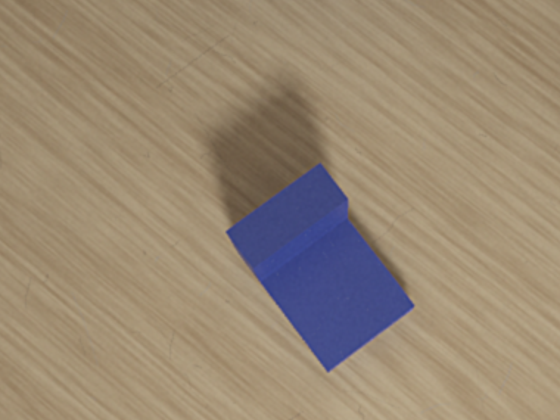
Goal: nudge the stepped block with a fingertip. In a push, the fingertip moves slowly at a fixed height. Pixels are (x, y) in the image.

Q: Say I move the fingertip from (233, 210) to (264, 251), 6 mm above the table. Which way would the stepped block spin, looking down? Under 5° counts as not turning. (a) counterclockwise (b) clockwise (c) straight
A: a
